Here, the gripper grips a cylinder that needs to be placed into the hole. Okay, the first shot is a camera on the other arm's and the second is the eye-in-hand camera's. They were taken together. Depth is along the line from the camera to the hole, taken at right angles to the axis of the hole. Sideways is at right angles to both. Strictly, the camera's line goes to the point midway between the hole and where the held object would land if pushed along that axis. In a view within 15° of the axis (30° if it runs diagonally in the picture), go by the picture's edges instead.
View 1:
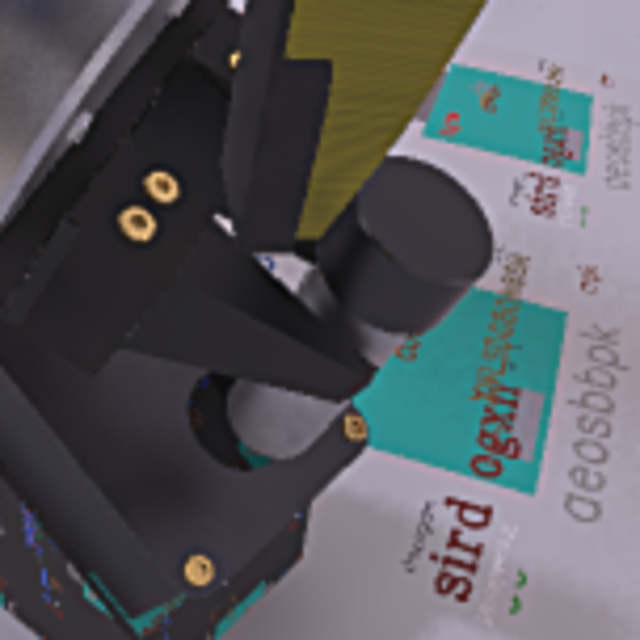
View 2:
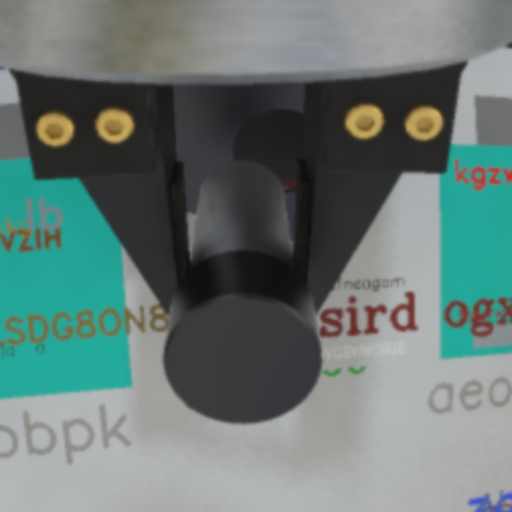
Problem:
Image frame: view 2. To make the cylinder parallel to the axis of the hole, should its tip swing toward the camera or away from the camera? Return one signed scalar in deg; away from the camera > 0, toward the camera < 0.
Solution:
-9
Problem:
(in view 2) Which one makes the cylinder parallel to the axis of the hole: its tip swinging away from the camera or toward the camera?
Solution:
Toward
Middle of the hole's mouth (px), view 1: (237,418)
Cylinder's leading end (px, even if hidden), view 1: (270,416)
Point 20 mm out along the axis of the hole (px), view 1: (283,381)
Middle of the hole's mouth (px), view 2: (281,152)
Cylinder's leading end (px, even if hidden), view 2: (241,198)
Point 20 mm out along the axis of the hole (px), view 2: (285,193)
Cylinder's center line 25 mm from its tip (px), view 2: (241,247)
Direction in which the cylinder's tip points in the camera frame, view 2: [0.00, -0.60, 0.80]
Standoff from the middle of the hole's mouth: 21.5 mm
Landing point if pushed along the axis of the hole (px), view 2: (240,153)
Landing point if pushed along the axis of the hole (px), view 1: (220,454)
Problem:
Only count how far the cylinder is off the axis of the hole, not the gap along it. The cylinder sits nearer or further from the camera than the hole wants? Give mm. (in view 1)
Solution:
Nearer, 9.1 mm.
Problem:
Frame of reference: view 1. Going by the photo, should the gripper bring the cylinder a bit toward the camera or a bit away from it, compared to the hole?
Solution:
A bit away from the camera, 9.1 mm.
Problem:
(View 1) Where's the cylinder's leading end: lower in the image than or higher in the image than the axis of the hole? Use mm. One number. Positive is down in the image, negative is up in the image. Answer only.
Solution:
3.8
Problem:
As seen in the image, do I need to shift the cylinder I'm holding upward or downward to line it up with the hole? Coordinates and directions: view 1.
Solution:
upward
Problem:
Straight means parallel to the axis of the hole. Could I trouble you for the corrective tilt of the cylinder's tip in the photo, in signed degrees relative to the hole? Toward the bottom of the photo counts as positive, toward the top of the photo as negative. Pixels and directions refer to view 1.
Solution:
-8°
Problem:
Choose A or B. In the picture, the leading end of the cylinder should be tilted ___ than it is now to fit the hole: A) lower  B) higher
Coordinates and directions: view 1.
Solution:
B
